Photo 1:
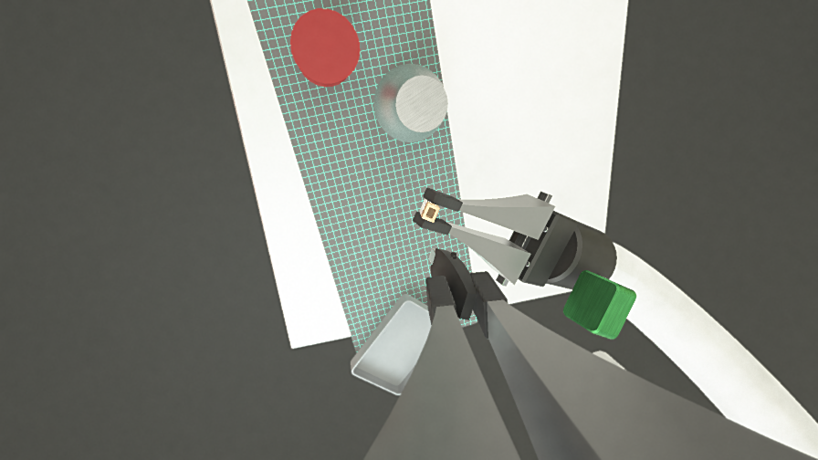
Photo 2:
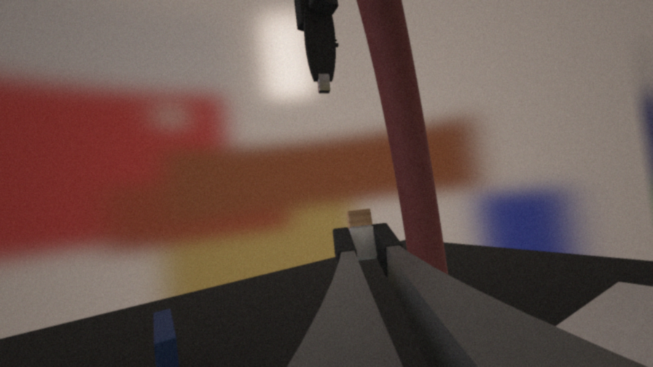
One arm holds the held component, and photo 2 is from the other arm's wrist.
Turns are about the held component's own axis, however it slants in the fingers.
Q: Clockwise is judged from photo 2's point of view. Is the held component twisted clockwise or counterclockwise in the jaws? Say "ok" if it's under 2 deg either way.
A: Counterclockwise
